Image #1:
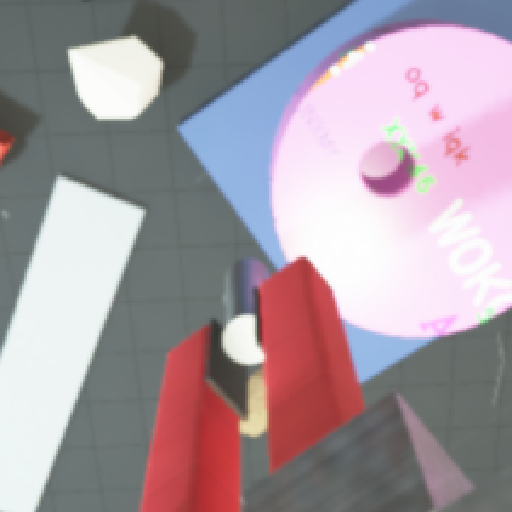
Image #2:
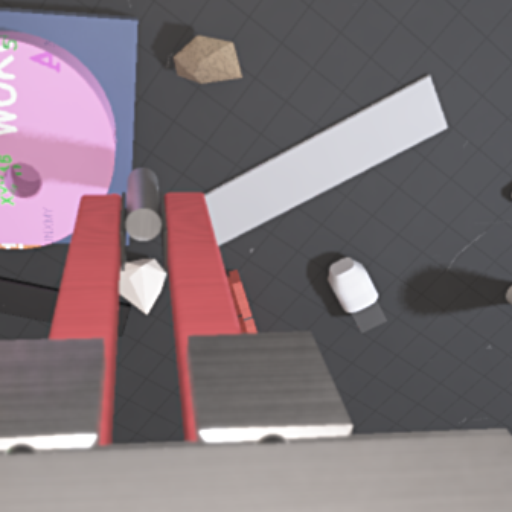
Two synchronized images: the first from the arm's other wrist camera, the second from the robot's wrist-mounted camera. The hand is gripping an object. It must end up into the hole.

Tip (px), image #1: (247, 278)
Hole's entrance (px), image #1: (388, 168)
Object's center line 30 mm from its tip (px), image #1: (248, 326)
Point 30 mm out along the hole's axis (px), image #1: (409, 201)
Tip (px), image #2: (142, 182)
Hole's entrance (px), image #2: (21, 181)
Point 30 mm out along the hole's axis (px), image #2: (5, 215)
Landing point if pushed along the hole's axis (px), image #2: (142, 179)
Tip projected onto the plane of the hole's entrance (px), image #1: (247, 275)
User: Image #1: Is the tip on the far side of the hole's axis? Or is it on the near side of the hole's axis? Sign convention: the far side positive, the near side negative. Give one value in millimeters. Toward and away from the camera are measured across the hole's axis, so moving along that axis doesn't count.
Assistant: 16.8
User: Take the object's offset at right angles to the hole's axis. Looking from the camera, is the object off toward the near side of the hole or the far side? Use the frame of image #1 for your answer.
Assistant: Far side
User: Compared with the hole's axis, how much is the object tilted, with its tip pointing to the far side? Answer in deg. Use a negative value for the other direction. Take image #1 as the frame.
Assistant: 0
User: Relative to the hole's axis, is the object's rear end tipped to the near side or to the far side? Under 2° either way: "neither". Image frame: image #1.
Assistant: neither
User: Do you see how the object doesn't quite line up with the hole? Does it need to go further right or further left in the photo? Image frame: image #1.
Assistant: It needs to go further right.
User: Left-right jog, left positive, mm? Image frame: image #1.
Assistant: -40.2 mm
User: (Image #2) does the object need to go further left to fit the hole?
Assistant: yes
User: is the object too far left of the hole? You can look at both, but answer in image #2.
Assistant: no
